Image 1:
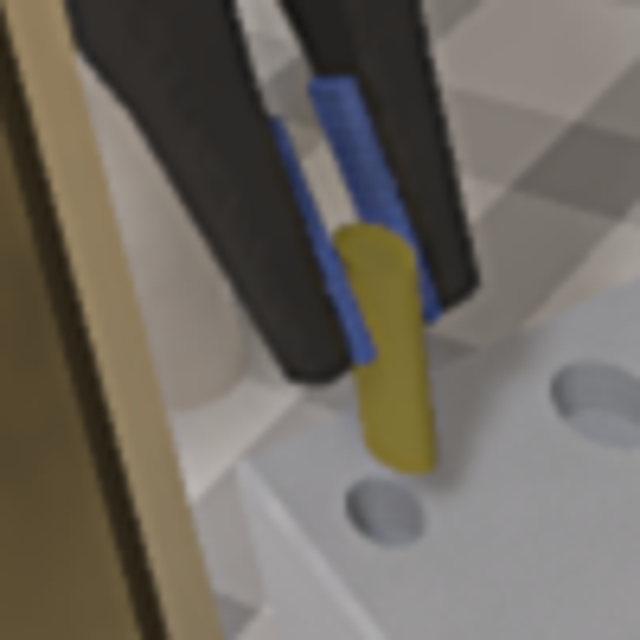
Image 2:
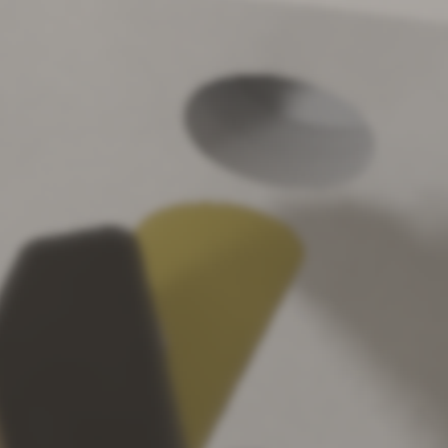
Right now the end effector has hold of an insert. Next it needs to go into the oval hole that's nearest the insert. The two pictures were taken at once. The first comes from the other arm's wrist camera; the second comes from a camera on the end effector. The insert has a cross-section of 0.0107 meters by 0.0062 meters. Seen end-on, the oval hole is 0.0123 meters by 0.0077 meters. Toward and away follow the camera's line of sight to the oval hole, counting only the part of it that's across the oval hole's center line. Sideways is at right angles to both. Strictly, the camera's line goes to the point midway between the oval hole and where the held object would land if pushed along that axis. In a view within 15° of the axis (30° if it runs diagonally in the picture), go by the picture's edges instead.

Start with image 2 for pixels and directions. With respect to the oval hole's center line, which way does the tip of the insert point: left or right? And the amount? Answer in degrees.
1° left

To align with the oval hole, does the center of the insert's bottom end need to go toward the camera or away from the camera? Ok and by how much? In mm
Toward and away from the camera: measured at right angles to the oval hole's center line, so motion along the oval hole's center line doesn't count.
2.8 mm toward

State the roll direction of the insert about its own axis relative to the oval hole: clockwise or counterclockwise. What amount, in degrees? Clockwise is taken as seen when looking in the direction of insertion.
10° counterclockwise

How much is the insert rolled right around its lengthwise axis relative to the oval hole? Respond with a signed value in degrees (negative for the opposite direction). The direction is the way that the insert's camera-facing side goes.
-10

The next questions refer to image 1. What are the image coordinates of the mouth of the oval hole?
(385, 512)

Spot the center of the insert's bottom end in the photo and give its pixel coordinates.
(400, 447)

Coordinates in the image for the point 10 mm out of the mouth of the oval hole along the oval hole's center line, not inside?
(372, 445)

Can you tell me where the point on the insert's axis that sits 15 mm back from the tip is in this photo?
(385, 337)

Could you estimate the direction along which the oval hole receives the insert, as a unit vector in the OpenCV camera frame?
[0.08, 0.75, 0.66]

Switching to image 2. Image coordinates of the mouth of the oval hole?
(277, 131)

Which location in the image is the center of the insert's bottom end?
(217, 247)

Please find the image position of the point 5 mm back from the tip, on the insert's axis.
(186, 298)

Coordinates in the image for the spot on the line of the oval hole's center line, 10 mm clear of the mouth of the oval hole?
(221, 219)

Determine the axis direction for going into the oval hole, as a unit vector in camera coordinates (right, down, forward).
[0.32, -0.32, 0.89]

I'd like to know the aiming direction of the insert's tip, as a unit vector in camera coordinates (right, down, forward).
[0.31, -0.36, 0.88]

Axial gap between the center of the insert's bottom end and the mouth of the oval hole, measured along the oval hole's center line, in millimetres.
8.7 mm

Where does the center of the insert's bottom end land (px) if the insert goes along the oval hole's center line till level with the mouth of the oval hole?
(266, 170)

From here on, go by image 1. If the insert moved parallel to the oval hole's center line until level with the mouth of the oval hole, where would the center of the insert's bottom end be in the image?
(411, 505)

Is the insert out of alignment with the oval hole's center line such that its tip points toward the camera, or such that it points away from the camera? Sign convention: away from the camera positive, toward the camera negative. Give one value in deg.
-1
